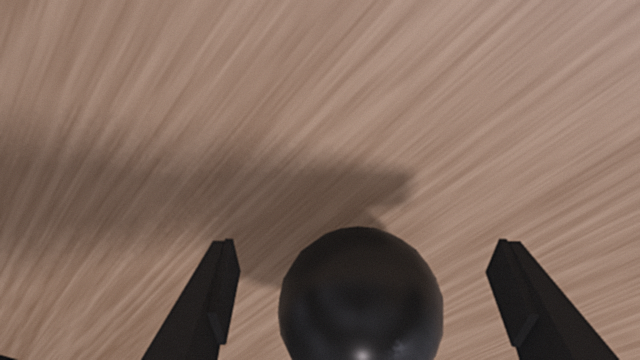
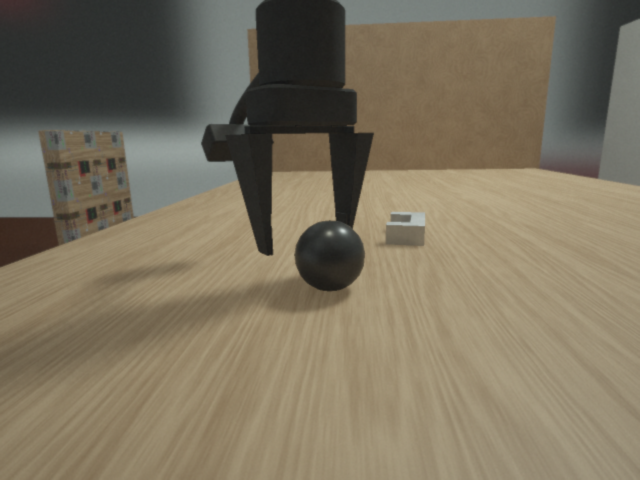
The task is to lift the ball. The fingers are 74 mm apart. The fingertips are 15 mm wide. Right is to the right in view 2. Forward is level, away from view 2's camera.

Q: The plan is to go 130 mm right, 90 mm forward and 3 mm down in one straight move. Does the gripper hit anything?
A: Yes.
